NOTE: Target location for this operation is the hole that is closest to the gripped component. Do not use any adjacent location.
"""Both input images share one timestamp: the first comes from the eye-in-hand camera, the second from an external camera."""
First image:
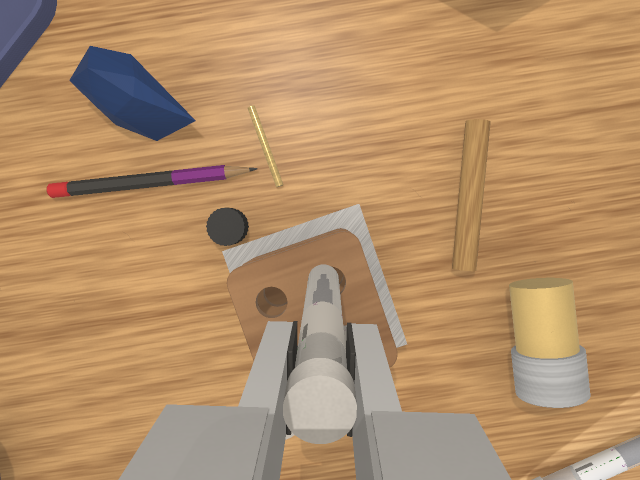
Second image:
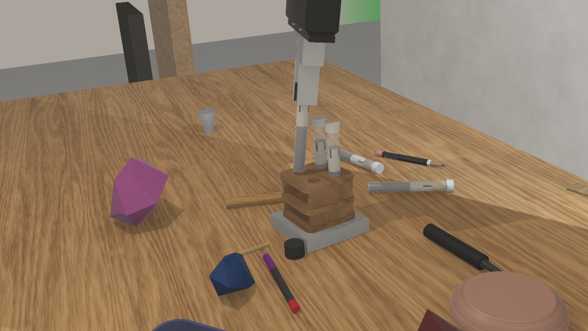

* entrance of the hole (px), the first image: [330, 282]
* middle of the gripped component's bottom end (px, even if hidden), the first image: [323, 278]
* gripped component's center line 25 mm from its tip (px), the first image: [322, 297]
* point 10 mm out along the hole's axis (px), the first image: [330, 286]
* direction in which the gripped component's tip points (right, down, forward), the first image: [0.01, -0.18, 0.98]
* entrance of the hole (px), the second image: [300, 172]
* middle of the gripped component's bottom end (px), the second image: [298, 170]
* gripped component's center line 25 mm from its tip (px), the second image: [300, 146]
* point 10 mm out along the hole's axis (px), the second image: [299, 163]
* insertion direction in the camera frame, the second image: [0.07, 0.93, 0.37]
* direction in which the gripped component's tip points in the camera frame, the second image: [-0.06, 0.93, 0.35]
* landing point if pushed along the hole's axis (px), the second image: [299, 174]
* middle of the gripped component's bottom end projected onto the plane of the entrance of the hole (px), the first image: [323, 277]
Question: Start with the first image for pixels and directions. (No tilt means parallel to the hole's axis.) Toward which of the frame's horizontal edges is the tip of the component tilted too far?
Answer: Toward the top edge
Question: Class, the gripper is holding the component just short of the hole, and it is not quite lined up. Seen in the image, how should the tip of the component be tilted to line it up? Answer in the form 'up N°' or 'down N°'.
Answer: down 7°
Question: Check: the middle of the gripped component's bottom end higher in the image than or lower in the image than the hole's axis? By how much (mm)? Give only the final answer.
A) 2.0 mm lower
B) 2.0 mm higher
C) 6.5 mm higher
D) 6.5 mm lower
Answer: B
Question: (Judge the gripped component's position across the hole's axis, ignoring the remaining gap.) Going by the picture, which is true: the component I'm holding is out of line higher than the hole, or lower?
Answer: higher
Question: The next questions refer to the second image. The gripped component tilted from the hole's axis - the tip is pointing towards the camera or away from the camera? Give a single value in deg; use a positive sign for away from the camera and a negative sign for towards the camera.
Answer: -1
